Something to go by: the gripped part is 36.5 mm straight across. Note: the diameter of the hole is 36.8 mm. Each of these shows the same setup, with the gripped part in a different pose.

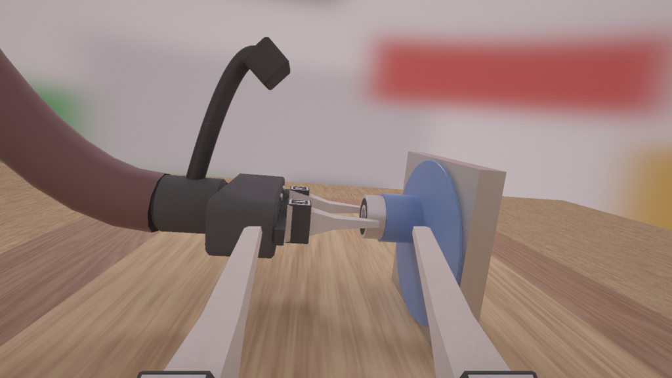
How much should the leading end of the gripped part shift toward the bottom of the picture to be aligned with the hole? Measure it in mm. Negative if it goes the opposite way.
-0.1
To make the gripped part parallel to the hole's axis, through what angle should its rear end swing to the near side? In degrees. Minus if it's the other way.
0
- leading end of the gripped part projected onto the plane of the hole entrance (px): [380, 217]
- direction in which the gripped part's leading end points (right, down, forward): [0.99, 0.07, 0.12]

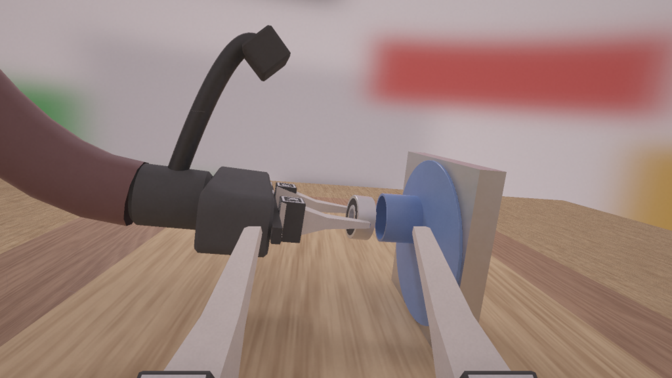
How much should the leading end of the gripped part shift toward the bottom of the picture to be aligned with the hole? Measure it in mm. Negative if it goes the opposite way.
-1.5
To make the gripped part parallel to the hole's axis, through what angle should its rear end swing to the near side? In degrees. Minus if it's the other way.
-8
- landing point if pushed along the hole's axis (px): [380, 219]
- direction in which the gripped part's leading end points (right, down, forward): [0.96, 0.12, 0.25]

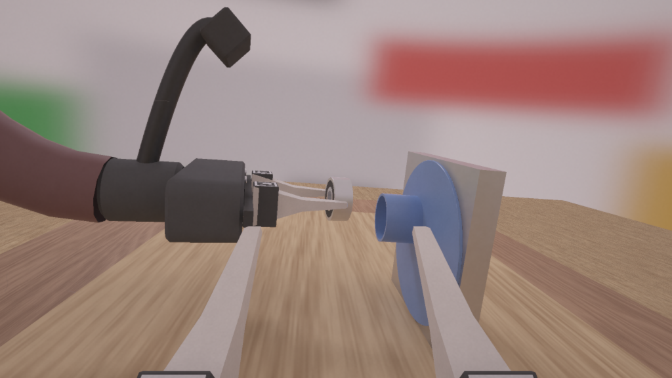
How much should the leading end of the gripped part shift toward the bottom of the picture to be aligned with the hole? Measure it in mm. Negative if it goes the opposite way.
13.1
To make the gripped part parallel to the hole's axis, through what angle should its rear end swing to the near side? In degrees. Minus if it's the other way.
-8
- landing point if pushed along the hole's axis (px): [380, 201]
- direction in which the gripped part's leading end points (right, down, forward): [0.96, 0.05, 0.27]

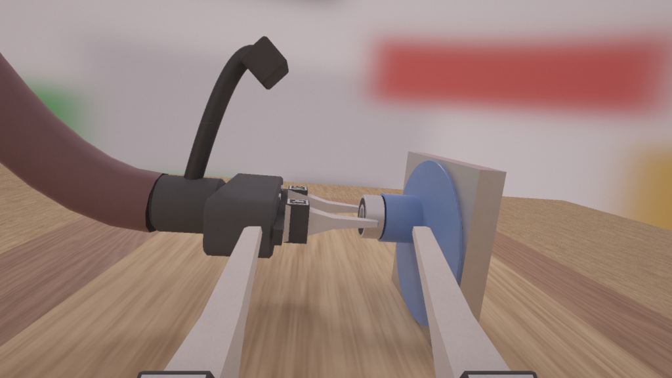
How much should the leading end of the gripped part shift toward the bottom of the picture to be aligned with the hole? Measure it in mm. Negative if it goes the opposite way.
0.0
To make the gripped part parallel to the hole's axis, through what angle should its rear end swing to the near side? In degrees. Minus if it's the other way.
0
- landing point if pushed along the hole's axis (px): [380, 217]
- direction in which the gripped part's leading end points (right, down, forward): [0.99, 0.07, 0.13]

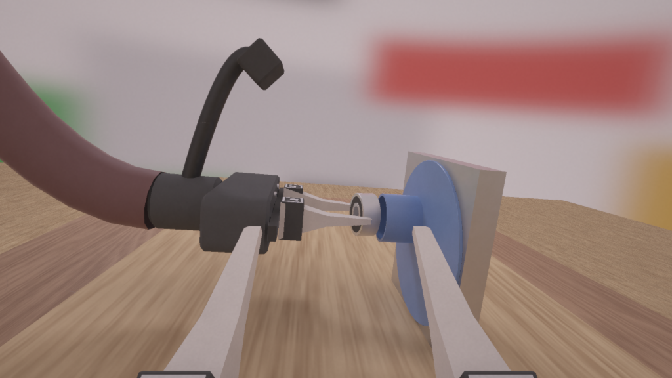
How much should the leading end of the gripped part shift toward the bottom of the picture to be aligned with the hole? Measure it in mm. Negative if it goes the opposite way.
2.0
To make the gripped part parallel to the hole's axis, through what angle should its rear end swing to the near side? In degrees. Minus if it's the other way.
-9
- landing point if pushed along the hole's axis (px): [378, 214]
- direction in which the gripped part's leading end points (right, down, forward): [0.96, 0.03, 0.29]

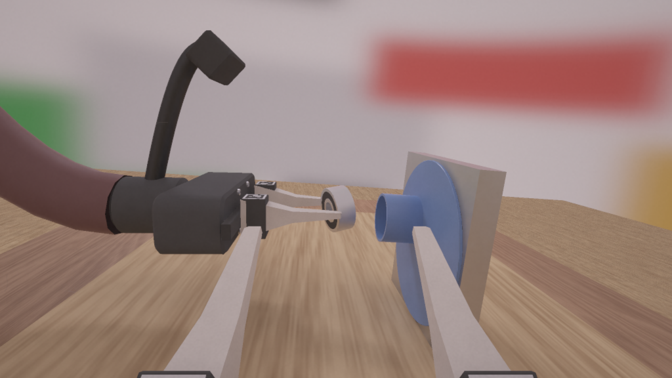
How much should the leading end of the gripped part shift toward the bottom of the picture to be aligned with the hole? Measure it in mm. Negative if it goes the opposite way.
6.7
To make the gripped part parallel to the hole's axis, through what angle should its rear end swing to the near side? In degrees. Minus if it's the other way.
-16
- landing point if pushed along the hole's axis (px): [381, 209]
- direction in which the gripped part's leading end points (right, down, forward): [0.90, -0.17, 0.40]

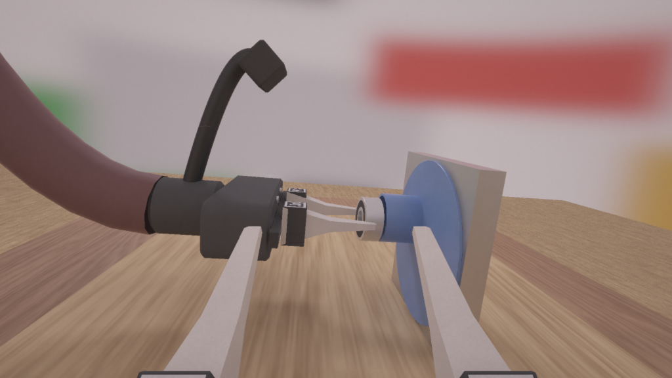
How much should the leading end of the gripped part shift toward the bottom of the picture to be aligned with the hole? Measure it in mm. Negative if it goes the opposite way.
-2.1
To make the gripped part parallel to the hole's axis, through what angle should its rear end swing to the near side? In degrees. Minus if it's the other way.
-3
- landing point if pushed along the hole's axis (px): [380, 219]
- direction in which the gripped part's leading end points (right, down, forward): [0.98, 0.07, 0.19]

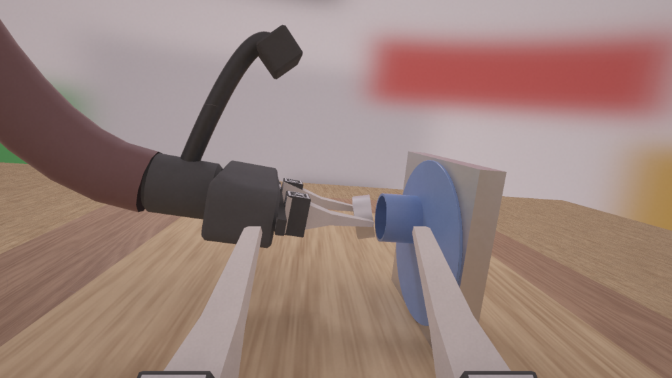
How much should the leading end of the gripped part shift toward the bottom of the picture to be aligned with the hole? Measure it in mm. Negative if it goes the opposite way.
0.9
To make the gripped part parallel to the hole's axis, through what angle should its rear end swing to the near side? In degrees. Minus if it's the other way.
13
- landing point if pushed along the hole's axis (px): [379, 216]
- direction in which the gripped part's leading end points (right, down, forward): [0.99, -0.13, -0.09]
